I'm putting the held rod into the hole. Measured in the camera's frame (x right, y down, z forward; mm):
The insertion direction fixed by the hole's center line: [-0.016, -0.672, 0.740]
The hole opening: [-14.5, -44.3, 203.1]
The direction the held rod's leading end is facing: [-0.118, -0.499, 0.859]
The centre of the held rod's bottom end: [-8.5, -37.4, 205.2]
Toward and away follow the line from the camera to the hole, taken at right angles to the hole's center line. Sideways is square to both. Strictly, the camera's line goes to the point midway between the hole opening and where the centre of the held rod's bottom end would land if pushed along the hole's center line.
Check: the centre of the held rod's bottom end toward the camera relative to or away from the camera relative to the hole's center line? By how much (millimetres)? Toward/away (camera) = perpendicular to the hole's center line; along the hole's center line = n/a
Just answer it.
away, 6 mm
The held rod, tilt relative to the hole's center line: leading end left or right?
left
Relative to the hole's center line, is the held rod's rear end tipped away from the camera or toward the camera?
toward
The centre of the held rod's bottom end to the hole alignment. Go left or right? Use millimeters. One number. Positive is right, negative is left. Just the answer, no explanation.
-7
